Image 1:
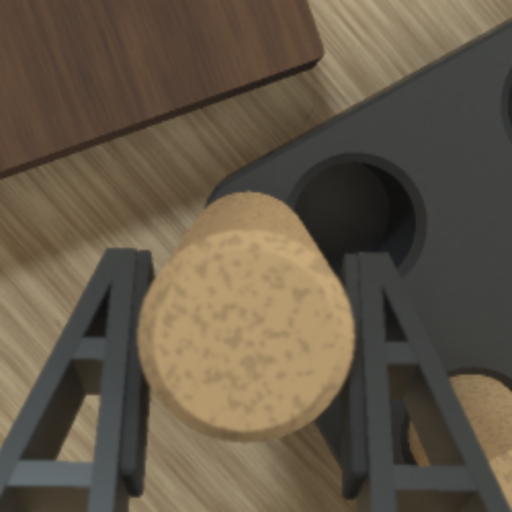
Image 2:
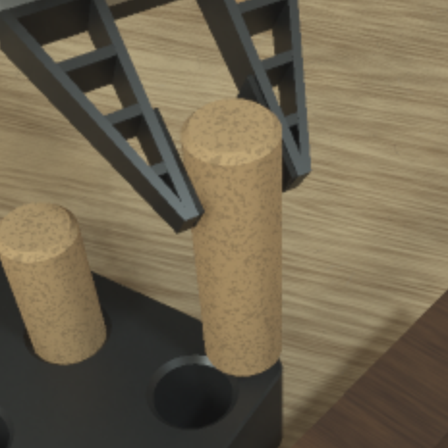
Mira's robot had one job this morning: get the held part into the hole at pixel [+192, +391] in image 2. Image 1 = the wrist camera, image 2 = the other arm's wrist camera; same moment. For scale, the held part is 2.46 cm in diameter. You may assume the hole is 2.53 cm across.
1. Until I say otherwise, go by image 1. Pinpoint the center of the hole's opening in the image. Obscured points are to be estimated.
(355, 225)
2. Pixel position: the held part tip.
(247, 252)
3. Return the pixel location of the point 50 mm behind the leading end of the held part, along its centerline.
(247, 292)
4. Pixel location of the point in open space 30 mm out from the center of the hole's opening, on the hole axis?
(374, 240)
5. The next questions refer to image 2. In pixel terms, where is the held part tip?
(243, 349)
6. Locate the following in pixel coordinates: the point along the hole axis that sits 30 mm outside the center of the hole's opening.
(183, 328)
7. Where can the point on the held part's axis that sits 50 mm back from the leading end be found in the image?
(237, 233)
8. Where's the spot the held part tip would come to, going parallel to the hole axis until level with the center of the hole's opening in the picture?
(244, 352)
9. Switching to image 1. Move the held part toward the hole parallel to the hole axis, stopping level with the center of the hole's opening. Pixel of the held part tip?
(247, 252)
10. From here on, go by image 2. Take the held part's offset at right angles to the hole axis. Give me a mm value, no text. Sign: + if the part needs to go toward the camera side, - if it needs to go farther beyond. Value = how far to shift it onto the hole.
13.6
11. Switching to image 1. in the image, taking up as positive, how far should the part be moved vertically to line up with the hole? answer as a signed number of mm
+5.4 mm
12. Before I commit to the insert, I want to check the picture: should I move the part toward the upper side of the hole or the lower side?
Move it toward the upper side in the picture.
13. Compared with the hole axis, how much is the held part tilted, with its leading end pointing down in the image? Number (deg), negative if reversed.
0
